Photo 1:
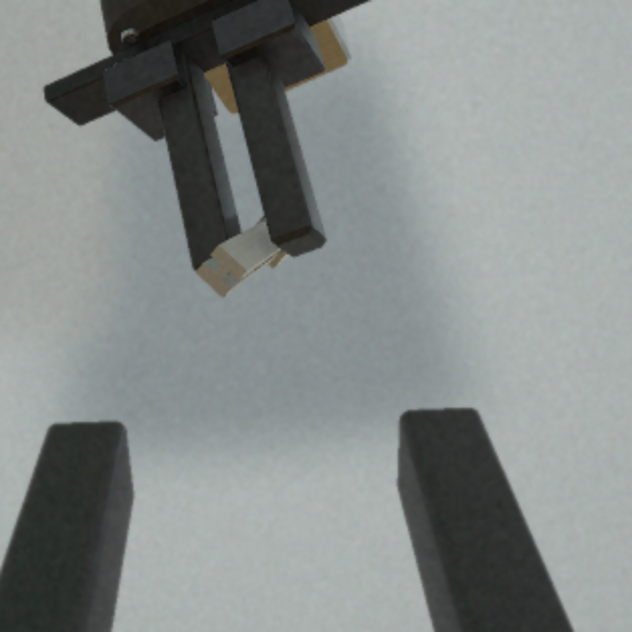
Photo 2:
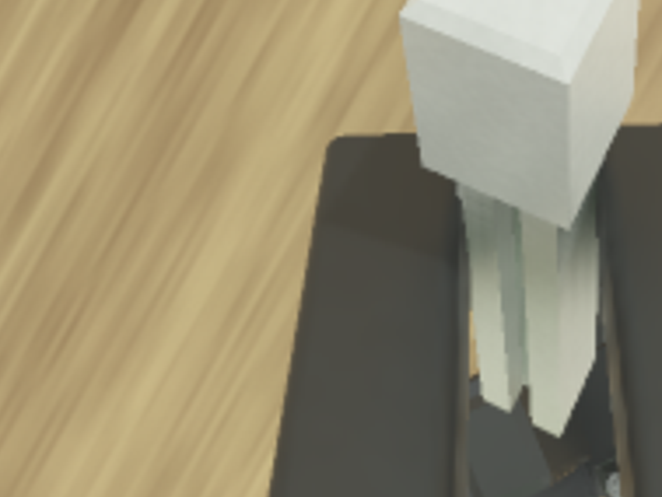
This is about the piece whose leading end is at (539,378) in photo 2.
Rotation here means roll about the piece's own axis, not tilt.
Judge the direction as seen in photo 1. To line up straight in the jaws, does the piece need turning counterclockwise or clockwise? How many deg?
Clockwise, 28°

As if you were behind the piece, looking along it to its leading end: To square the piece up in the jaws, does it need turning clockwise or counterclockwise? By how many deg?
Counterclockwise, 28°
